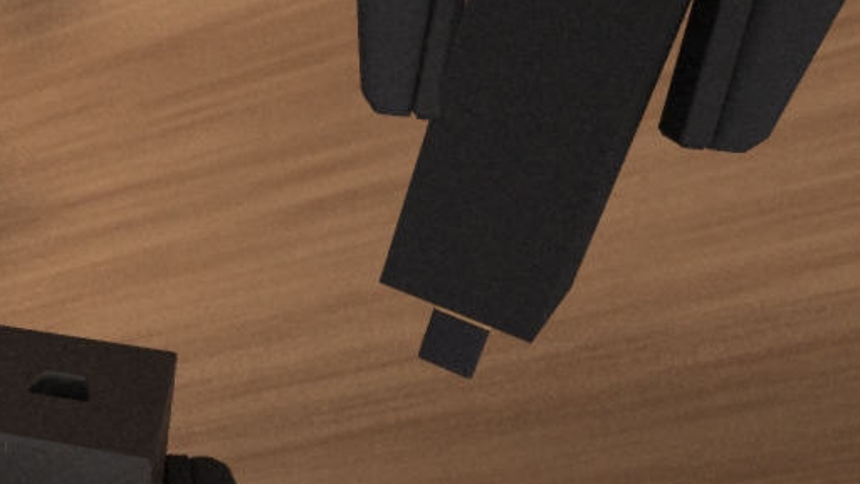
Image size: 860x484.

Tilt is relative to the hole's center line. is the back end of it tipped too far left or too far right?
right

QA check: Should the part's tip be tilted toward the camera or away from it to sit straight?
The tip should be tilted 2.9° away from the camera.

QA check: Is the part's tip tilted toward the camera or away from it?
The tip is tilted 2.9° toward the camera.

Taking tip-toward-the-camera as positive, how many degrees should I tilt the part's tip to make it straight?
-2.9 degrees

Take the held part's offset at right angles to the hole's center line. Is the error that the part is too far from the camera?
Yes

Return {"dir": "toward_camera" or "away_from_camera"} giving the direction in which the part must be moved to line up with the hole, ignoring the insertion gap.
{"dir": "toward_camera"}

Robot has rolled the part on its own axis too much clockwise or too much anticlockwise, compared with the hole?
clockwise

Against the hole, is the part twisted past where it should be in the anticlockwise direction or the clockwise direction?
clockwise

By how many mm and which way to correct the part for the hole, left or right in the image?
31.2 mm left

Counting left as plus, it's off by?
-31.2 mm

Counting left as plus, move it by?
31.2 mm
